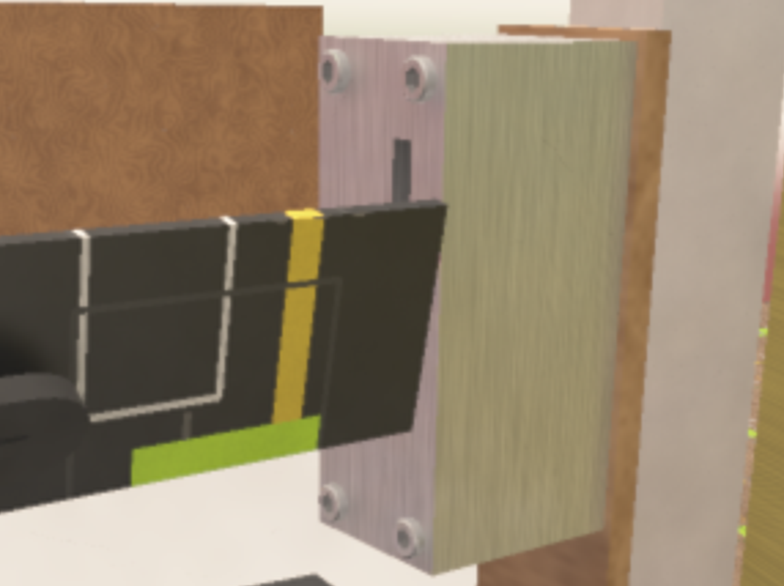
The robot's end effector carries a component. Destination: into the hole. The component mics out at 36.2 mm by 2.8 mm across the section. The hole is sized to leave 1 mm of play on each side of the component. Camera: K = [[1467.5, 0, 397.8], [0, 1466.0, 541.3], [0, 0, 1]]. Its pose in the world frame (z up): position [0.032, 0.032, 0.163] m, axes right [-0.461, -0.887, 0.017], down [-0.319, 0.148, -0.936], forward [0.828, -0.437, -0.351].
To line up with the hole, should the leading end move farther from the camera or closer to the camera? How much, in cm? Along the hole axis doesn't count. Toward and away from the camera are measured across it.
farther, 1.70 cm
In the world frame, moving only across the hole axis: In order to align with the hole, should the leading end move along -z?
no
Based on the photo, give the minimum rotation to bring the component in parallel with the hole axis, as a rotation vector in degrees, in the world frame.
[0, 0, 0]
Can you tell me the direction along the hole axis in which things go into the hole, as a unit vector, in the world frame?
[0.17, -0.98, 0.00]
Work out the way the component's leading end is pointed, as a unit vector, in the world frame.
[0.17, -0.98, 0.00]
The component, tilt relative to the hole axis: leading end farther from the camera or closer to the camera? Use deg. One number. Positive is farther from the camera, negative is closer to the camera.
0
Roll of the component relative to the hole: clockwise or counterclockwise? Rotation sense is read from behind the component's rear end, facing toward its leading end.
clockwise
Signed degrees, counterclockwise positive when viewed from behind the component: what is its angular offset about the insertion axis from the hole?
-11
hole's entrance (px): [400, 260]
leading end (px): [424, 319]
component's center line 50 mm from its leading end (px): [124, 362]
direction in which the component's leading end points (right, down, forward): [0.79, -0.20, 0.57]
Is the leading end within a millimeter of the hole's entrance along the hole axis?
no
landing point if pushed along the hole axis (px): [473, 312]
